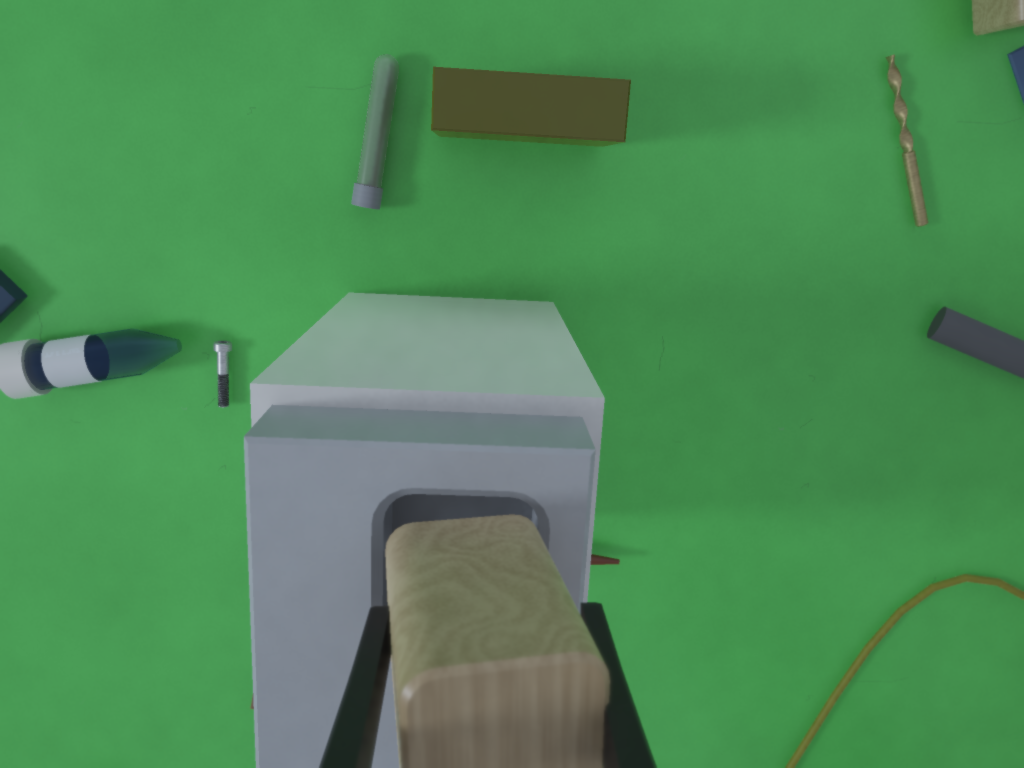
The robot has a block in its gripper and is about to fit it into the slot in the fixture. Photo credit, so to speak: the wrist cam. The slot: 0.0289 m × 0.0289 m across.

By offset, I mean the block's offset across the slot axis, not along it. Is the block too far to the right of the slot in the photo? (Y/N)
Y

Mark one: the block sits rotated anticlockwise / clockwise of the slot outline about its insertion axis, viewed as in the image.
anticlockwise

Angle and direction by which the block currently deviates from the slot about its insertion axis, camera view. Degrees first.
3° counterclockwise

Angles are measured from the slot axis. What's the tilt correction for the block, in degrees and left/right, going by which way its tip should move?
9° right
